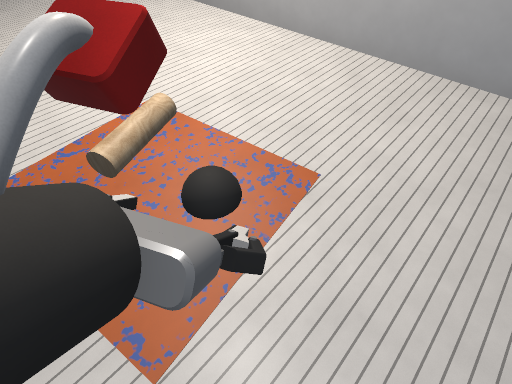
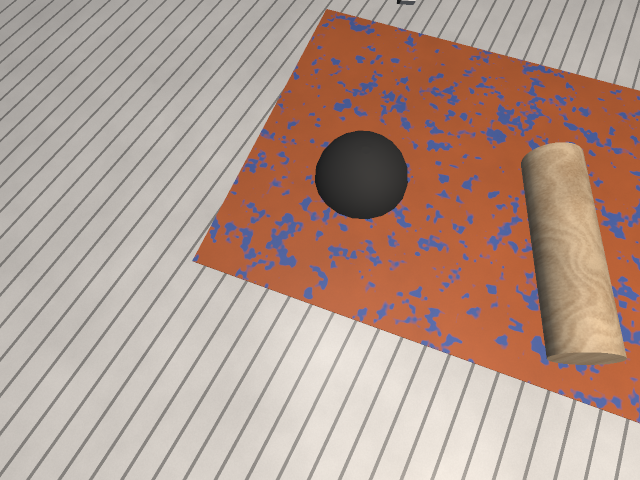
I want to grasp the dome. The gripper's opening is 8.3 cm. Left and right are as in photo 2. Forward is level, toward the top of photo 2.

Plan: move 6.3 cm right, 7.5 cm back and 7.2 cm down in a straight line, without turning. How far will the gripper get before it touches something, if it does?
About 10.8 cm
